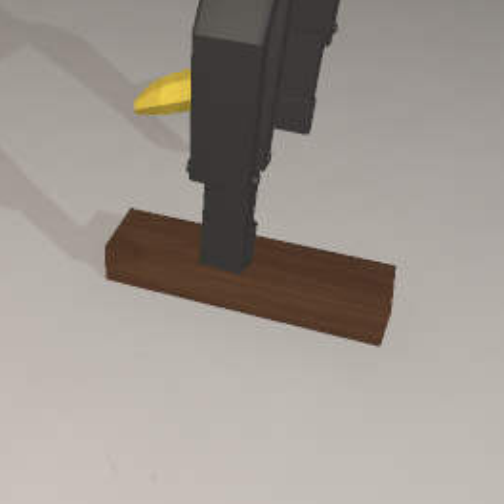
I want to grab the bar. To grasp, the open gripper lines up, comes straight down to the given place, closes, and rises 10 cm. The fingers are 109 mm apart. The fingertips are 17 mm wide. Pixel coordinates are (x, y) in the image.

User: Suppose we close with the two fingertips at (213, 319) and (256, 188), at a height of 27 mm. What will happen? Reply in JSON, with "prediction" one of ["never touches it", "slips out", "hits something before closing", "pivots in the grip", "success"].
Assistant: {"prediction": "never touches it"}
